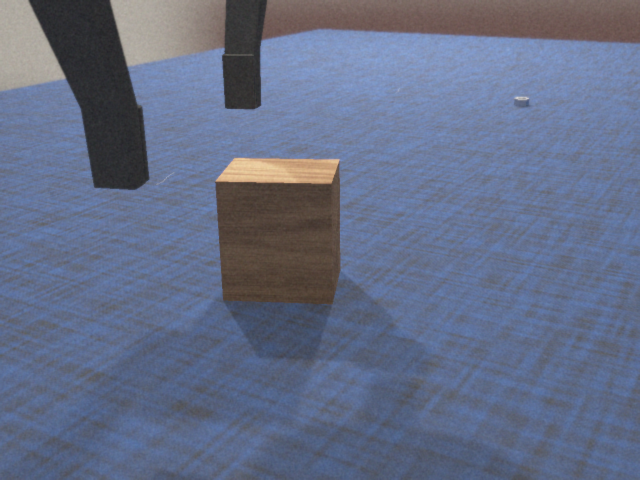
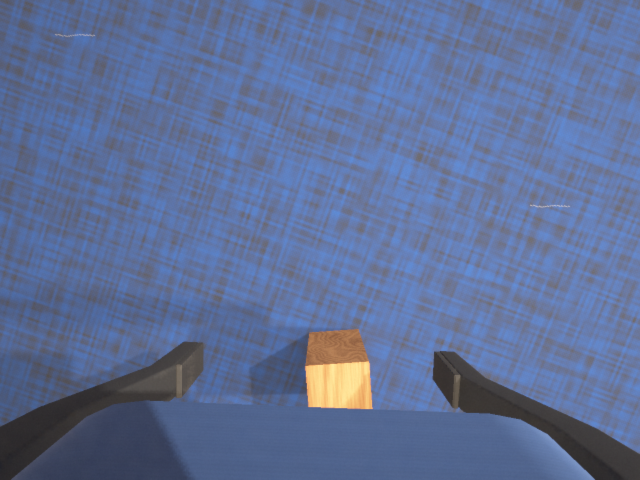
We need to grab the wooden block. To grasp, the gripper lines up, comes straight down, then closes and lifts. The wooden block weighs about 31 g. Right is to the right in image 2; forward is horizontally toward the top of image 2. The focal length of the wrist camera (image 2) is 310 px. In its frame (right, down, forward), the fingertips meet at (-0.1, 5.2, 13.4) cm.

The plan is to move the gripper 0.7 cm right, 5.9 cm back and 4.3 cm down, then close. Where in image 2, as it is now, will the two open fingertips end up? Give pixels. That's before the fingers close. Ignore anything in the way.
(246, 422) and (416, 428)

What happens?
The fingers miss it, and close on air.
